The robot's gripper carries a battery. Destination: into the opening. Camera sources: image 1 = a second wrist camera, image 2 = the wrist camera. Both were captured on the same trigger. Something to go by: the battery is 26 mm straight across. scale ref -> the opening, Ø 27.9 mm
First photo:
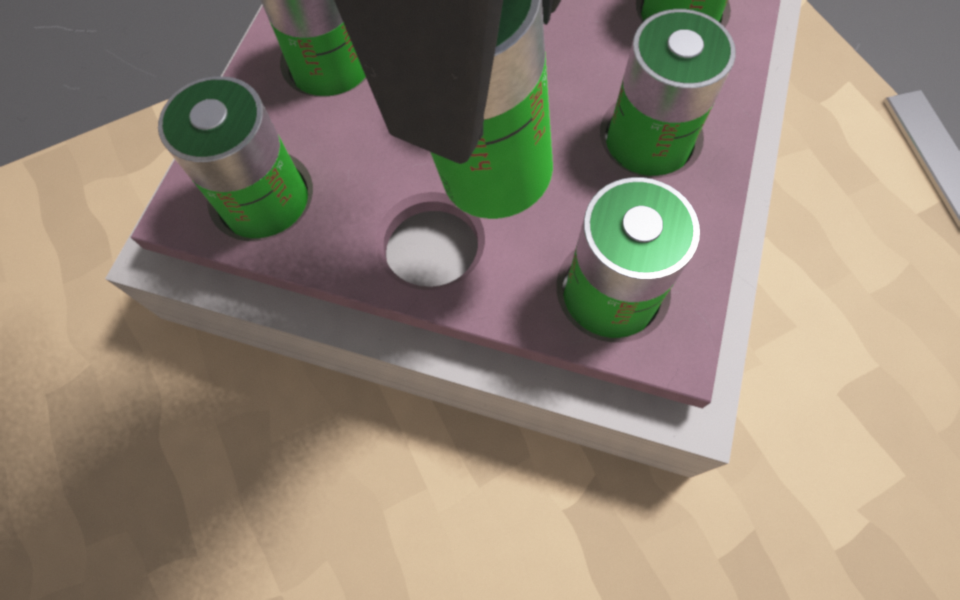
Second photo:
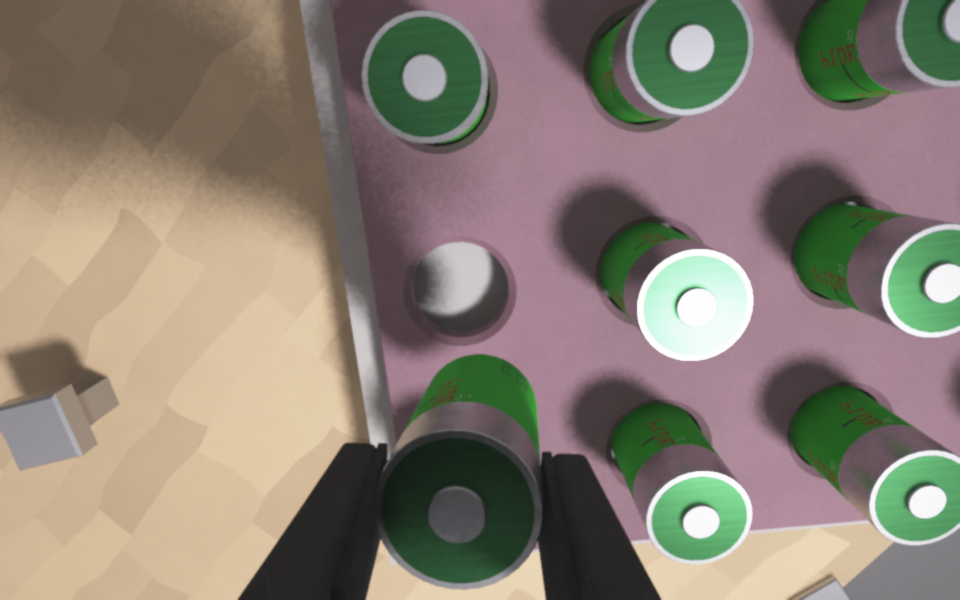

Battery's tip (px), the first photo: (496, 169)
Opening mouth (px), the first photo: (430, 239)
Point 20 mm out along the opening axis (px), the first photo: (422, 204)
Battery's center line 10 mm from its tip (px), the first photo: (491, 145)
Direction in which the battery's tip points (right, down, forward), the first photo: [0.14, 0.35, 0.93]
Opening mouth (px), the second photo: (459, 292)
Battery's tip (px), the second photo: (480, 408)
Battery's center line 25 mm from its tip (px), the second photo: (471, 449)
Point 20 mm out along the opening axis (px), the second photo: (457, 311)
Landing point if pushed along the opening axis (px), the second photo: (480, 354)
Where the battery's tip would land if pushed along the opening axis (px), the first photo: (496, 244)
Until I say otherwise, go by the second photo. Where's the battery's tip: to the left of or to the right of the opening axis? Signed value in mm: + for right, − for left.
+6.9
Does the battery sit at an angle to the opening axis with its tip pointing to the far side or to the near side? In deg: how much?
6° to the far side
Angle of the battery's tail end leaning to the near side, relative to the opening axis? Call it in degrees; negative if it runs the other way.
+6
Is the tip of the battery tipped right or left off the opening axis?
Right
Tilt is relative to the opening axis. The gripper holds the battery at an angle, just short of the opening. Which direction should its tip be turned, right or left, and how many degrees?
Left, 4 degrees
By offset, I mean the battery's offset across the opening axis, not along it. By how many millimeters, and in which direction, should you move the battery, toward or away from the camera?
17.9 mm toward the camera
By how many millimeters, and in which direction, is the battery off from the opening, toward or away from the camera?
17.9 mm away from the camera
